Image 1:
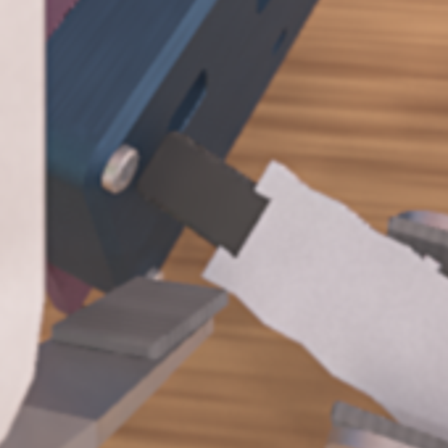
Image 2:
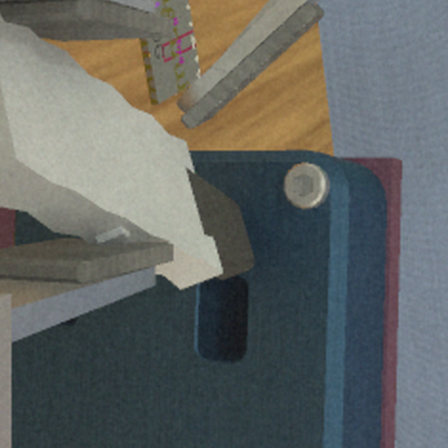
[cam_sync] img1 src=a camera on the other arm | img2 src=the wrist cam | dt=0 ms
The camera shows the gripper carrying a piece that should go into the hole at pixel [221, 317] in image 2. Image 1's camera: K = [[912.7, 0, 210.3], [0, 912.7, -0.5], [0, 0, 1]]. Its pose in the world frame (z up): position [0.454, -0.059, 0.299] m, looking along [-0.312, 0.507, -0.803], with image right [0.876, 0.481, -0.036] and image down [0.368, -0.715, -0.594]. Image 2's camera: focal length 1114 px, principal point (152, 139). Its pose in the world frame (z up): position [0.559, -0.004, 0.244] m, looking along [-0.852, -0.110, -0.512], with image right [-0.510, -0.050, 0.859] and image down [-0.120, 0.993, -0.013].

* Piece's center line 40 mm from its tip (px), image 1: (378, 313)
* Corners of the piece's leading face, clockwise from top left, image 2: (199, 215), (237, 200), (256, 266), (218, 280)
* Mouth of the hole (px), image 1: (188, 106)
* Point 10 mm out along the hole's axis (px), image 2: (188, 318)

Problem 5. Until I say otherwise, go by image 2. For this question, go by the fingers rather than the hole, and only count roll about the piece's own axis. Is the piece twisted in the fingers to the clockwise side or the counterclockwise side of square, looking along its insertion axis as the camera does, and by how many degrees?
the counterclockwise side, 23 degrees

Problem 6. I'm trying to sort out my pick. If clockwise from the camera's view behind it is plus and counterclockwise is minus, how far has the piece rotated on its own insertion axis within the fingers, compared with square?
-23°
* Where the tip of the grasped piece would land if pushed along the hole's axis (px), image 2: (232, 240)
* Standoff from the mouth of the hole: 1.4 mm
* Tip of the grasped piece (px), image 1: (160, 161)
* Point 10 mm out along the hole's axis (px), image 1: (242, 131)

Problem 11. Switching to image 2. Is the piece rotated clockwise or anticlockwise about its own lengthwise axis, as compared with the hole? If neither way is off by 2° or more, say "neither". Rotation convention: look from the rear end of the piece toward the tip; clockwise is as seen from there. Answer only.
Anticlockwise

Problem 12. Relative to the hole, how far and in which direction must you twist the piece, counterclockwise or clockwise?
Twist it 23° clockwise.
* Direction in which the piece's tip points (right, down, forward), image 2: [0.41, 0.29, 0.86]
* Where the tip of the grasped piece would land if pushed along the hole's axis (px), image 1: (152, 158)

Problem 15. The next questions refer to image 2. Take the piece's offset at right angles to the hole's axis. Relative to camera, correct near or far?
Far

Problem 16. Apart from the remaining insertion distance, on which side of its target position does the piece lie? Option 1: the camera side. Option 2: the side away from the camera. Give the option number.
1
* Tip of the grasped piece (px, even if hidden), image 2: (227, 240)

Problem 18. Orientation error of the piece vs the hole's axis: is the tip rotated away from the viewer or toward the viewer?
Away

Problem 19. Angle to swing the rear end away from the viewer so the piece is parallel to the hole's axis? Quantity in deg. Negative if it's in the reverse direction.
+5

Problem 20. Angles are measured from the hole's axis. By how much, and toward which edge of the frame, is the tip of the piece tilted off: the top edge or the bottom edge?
10° toward the bottom edge

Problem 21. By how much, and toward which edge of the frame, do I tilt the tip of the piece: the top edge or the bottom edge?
10° toward the top edge

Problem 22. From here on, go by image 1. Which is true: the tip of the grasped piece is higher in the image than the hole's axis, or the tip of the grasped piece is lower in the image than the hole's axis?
Lower

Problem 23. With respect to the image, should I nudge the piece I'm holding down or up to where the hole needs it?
up
